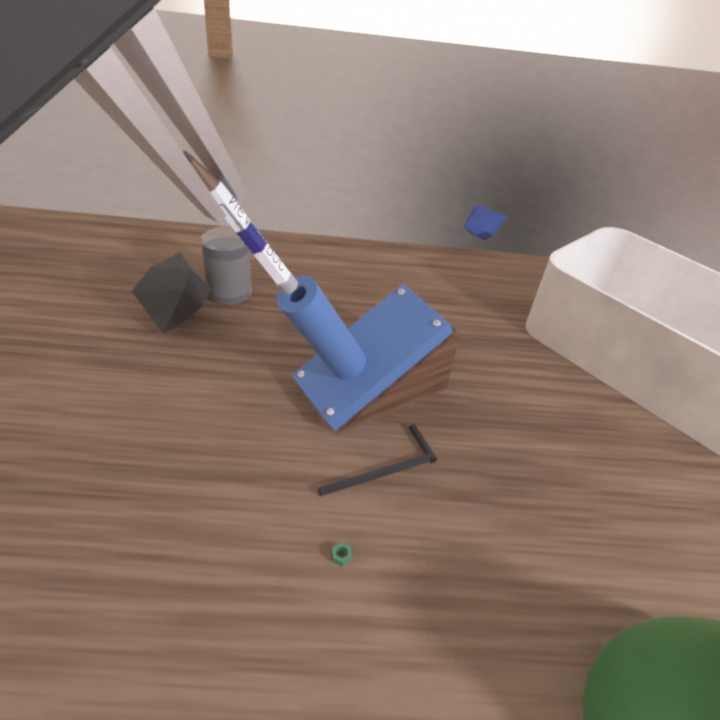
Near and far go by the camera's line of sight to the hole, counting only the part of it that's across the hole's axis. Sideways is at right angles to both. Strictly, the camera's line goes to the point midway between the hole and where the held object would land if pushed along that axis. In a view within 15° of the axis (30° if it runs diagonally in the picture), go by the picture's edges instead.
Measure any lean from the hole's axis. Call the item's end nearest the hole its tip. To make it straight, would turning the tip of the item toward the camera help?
No
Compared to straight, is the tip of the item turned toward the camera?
Yes
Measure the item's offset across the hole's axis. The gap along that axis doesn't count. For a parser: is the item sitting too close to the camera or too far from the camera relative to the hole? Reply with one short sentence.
It is too far from the camera.
